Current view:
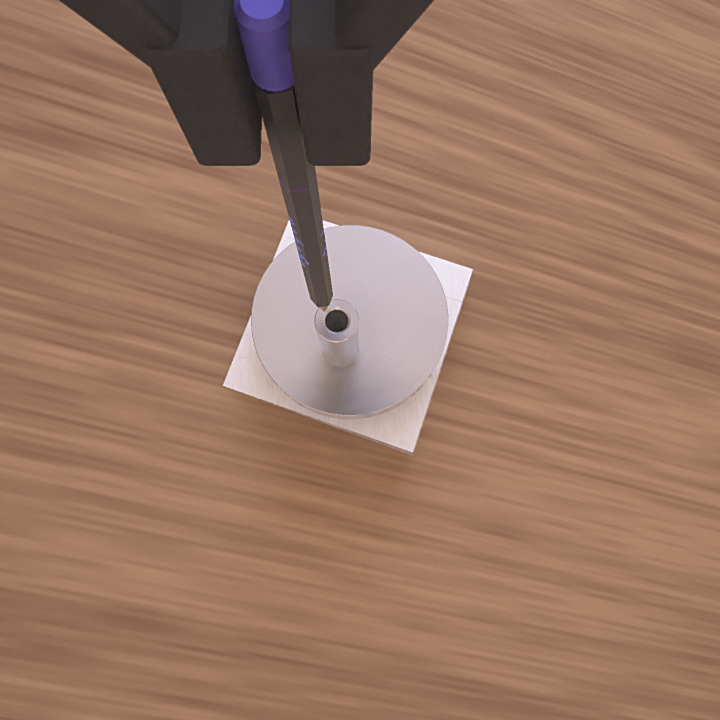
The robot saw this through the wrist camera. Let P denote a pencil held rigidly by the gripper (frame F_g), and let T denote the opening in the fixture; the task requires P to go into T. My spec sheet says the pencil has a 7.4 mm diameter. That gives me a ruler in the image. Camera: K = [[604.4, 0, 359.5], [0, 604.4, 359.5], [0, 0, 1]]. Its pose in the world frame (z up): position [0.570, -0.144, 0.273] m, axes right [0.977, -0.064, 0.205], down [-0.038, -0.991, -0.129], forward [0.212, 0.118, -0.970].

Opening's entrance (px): (336, 320)
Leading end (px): (324, 310)
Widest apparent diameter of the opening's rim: 24 px
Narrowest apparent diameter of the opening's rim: 23 px
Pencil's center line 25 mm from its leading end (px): (319, 287)
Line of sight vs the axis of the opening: 16°
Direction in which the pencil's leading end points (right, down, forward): [0.00, 0.20, 0.98]
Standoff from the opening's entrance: 3 mm
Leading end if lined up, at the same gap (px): (336, 318)
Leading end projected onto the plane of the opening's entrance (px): (324, 312)
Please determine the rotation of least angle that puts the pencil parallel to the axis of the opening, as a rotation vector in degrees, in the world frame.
[0, 0, 0]
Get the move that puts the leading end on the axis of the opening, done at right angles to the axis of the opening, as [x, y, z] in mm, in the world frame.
[3.8, -3.0, 1.0]
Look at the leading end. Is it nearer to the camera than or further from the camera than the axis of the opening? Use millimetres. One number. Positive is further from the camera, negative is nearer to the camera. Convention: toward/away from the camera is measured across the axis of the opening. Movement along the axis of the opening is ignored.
3
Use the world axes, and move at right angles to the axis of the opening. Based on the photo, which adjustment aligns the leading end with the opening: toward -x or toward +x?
+x
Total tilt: 0°
